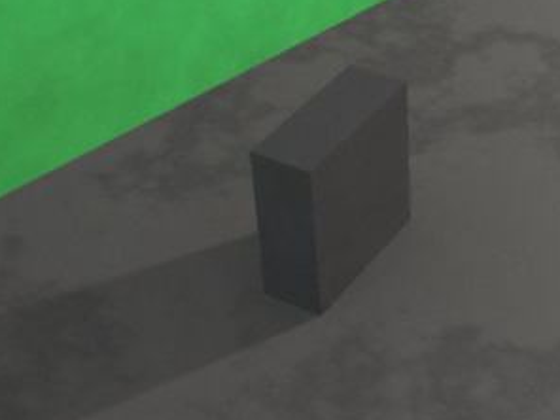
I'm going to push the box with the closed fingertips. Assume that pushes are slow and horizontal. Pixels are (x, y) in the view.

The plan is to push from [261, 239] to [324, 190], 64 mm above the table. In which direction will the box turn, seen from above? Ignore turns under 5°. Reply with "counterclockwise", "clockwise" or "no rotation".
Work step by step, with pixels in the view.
In the view, it goes mostly right.
The center of mass is at [335, 187]. Projected to the push's height, it's at [333, 143].
The push's line passes below the center of mass.
Pushing right, below the center of mass, turns it counterclockwise.
Answer: counterclockwise
